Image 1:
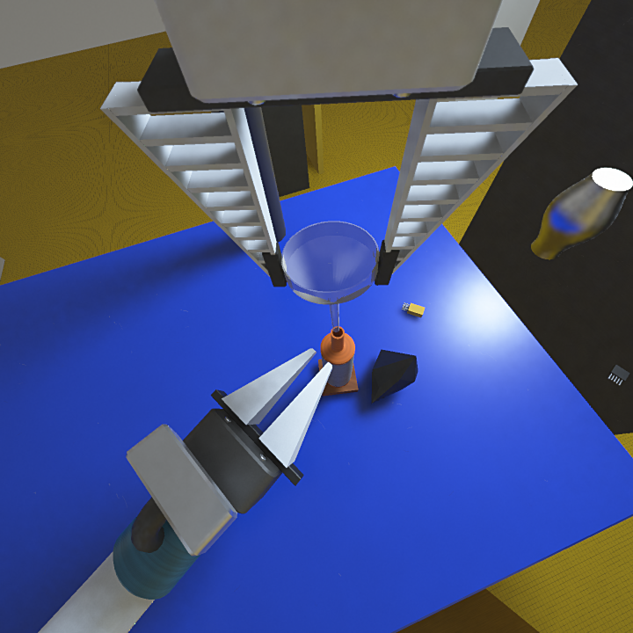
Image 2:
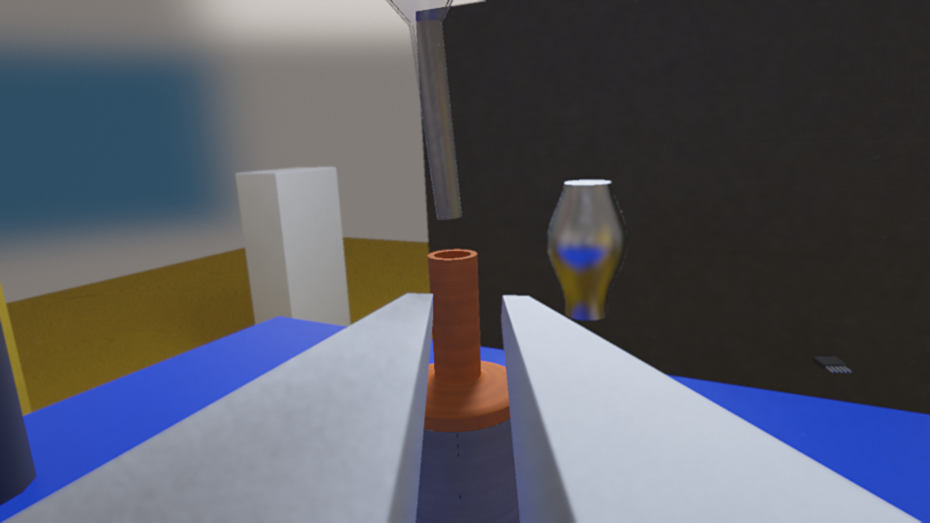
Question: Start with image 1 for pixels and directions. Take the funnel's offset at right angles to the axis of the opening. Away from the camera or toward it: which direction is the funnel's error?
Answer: Toward the camera.
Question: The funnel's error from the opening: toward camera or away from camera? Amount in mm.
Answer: Toward camera, 1 mm.
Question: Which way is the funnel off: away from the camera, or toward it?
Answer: toward
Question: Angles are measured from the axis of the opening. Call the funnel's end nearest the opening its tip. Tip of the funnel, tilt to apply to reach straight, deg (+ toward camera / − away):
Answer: -4°
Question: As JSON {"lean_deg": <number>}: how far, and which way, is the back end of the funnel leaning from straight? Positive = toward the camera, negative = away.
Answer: {"lean_deg": -4}
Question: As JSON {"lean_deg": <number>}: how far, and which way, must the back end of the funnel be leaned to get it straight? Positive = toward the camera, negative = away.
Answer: {"lean_deg": 4}
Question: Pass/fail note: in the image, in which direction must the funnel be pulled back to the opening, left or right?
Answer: Right
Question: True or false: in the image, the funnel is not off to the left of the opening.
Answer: False
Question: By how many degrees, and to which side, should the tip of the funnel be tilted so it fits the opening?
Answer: 2° to the left
